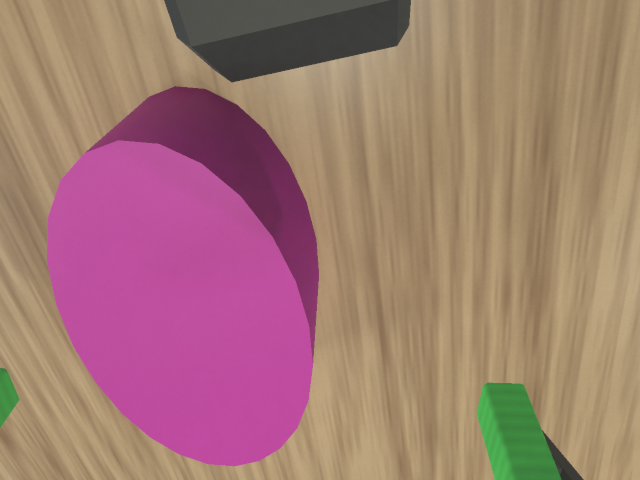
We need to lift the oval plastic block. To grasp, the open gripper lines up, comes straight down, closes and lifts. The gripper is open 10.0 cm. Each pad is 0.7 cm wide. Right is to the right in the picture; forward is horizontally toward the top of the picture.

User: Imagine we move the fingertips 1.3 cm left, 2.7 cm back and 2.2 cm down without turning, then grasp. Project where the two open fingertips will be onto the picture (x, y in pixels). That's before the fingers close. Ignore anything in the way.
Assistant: [41, 392] and [398, 403]

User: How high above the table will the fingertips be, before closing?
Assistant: 3.8 cm

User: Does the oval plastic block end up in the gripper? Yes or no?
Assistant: Yes
